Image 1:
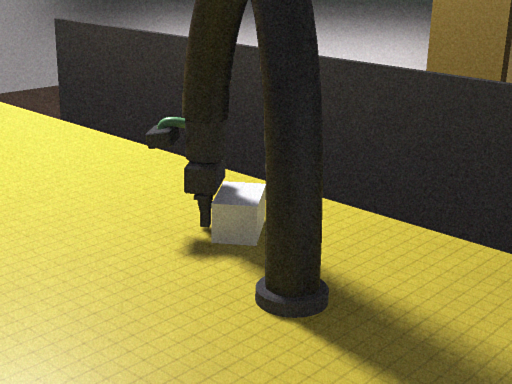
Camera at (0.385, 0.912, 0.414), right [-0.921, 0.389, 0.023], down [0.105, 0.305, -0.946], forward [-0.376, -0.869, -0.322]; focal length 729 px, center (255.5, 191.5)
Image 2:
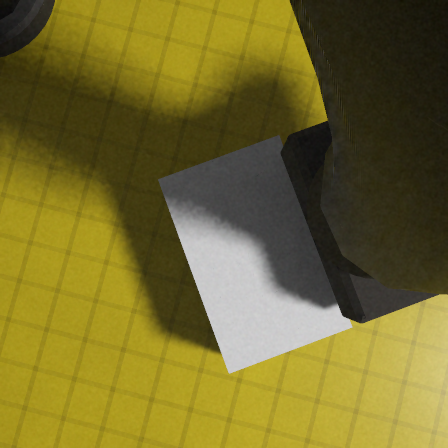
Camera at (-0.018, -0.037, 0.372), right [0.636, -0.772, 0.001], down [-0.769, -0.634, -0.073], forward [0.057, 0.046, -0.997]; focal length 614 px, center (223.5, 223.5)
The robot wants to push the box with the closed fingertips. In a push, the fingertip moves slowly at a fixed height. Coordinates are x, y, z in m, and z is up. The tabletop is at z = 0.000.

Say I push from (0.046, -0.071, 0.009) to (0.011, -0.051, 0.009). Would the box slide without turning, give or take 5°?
Yes
